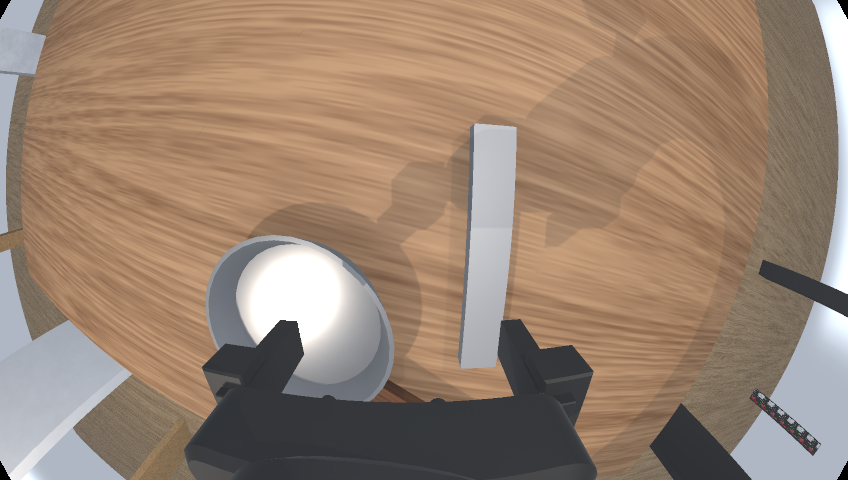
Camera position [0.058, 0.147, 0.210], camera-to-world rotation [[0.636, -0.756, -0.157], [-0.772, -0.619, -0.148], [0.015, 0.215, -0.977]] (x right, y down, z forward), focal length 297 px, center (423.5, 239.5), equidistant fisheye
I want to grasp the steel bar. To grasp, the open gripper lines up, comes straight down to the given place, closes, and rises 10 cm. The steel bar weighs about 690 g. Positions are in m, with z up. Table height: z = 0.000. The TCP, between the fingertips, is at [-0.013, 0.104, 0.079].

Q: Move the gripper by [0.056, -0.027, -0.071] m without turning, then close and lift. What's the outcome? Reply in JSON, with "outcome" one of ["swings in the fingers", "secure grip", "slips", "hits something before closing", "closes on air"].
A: {"outcome": "secure grip"}

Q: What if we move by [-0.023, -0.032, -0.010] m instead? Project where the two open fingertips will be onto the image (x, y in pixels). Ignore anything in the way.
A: [332, 382] and [504, 380]

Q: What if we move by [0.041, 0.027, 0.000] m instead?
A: [298, 250] and [519, 246]
